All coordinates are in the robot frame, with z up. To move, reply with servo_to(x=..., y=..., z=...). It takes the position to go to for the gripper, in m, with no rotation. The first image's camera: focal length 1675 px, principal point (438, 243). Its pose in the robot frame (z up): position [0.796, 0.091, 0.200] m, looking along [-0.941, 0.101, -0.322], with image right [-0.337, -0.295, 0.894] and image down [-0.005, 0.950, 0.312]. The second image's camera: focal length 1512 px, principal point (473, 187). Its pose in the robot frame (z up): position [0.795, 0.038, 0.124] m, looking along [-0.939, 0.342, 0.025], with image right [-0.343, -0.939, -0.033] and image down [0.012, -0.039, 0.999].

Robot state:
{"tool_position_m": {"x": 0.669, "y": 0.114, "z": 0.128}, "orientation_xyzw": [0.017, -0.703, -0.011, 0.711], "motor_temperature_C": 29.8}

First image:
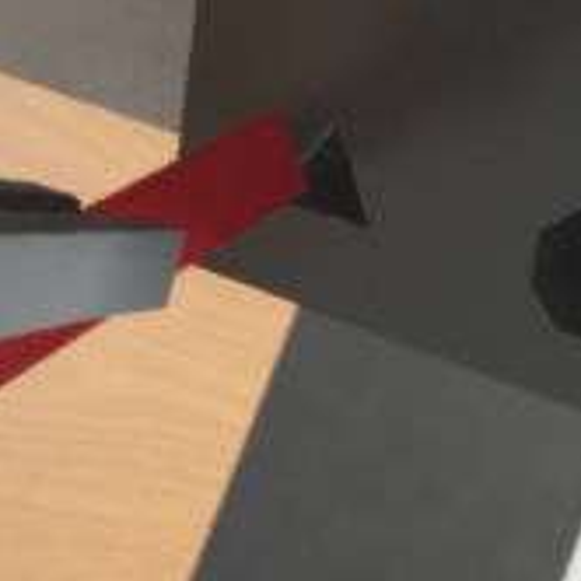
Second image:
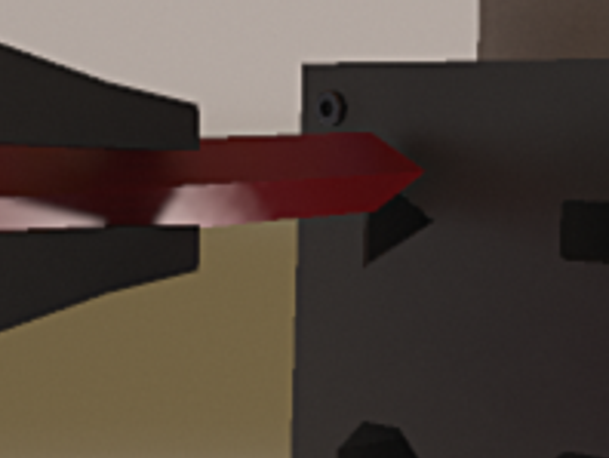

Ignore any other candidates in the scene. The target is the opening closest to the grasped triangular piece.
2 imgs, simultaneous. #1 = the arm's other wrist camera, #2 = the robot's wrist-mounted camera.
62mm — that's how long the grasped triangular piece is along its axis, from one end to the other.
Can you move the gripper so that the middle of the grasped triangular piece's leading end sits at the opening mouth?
servo_to(x=0.666, y=0.115, z=0.133)
